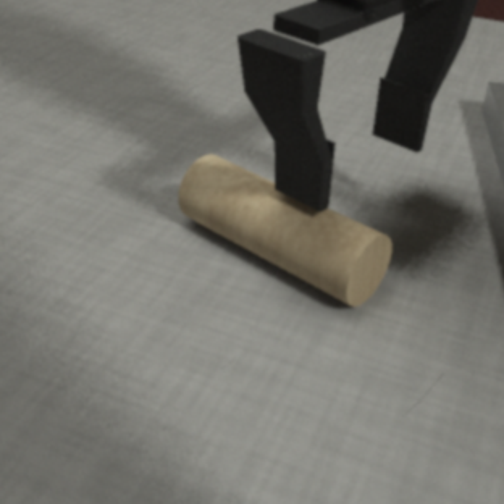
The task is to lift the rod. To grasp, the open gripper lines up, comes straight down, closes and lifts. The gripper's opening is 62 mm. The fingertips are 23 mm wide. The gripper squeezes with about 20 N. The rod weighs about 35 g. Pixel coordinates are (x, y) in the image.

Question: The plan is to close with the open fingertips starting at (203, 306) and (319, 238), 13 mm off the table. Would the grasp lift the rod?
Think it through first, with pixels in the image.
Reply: Way in: a finger hits the rod at (345, 218).
Answer: No
